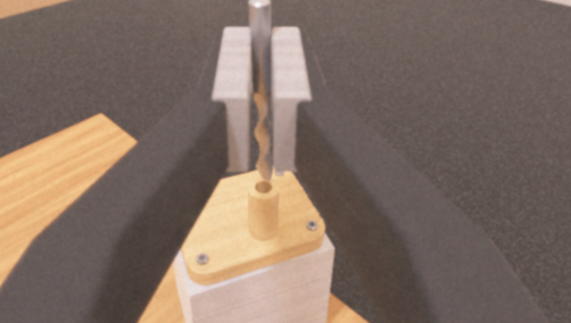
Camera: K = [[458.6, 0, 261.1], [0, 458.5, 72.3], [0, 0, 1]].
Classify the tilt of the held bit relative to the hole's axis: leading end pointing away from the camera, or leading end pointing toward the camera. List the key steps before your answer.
If it were straight, the held bit would be seen about 48° from end-on
It's seen about 45° from end-on
Its rear end leans 48 - 45 = 3° toward the camera, so its leading end points away from the camera
Answer: Away
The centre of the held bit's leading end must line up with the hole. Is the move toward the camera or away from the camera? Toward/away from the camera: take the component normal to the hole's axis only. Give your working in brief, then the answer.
Leading end at [264, 176], hole at [263, 187]
Gap along the axis ≈ 8.0 mm
Pushed straight in, it lands at [264, 193]
Its miss has a component of 6.7 px toward the camera
Scale that way ≈ 2.07 px/mm
Offset = 6.7 / 2.07 = 3.2 mm
Answer: Away
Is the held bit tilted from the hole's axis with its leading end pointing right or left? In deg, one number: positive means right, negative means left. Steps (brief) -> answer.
Leading end at [264, 176]
50 mm back along its center line: [260, 44]
If it were straight, that would be at [265, 40]
The difference has a component of 4.7 px left
At about 3.59 px/mm, that's 4.7 / 3.59 = 1.3 mm
Its rear end leans asin(1.3 / 50) = 1° that way, so its leading end points right
Answer: 1
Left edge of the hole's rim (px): [254, 187]
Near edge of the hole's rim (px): [263, 193]
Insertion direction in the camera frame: [0.00, 0.87, 0.49]
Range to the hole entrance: 16.5 cm
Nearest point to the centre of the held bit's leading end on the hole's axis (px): [263, 169]
